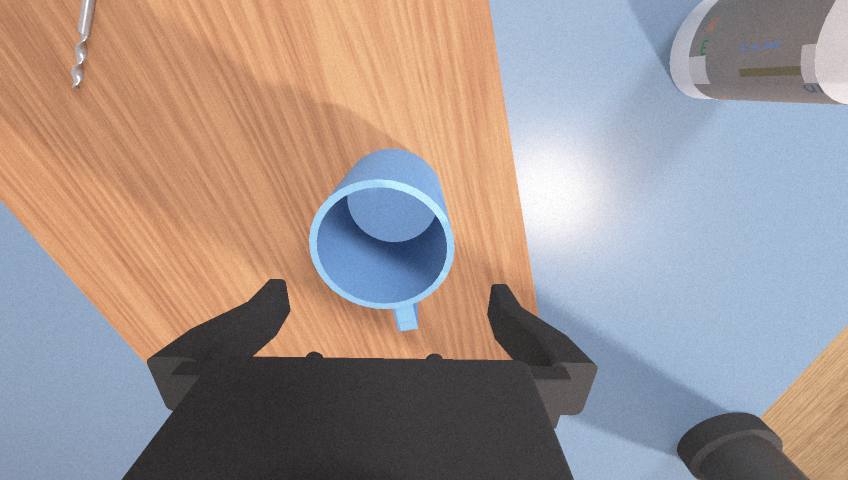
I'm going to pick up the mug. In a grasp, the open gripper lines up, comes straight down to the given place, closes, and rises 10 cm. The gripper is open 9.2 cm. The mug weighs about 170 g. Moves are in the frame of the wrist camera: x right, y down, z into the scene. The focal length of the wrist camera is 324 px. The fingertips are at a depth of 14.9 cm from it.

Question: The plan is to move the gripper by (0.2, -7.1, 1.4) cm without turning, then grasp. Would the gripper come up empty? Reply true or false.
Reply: true
